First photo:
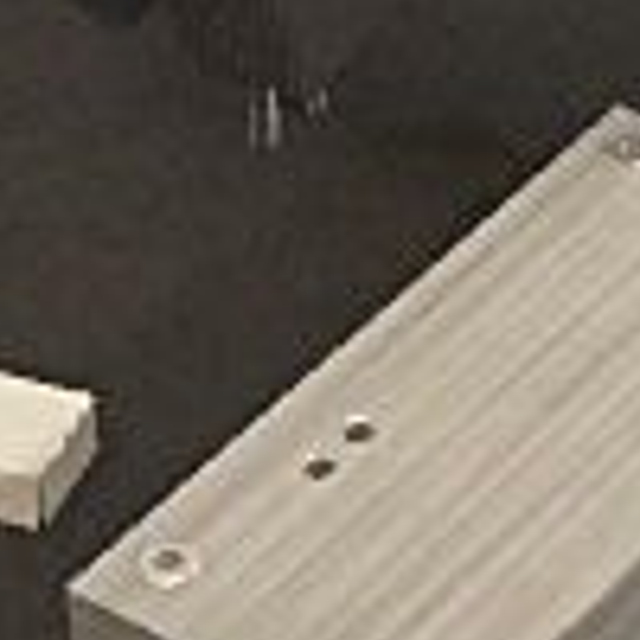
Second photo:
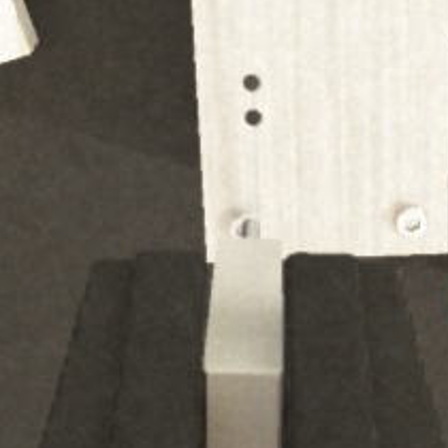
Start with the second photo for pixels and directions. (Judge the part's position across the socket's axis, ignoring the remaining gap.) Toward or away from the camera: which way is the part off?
Away from the camera
